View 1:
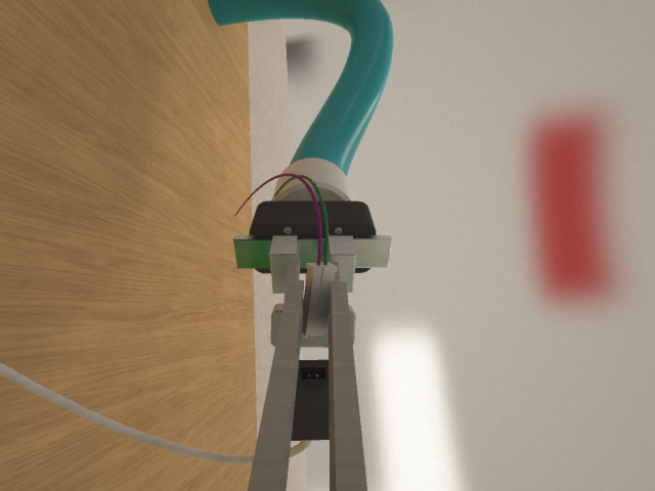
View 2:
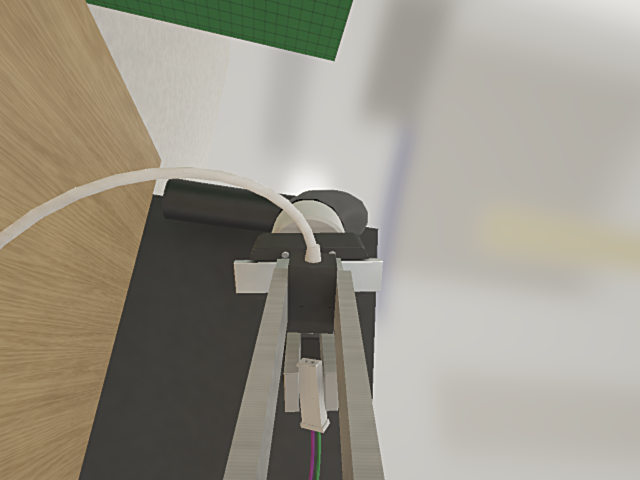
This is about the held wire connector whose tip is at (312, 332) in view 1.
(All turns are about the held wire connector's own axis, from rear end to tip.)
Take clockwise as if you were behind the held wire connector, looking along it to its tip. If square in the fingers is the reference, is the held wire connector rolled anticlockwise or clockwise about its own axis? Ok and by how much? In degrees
anticlockwise, 28 degrees
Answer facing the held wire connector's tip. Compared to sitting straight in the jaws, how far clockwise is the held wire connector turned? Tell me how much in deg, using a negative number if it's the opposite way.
+28
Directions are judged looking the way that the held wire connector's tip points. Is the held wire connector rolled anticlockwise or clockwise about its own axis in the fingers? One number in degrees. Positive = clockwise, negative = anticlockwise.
-28
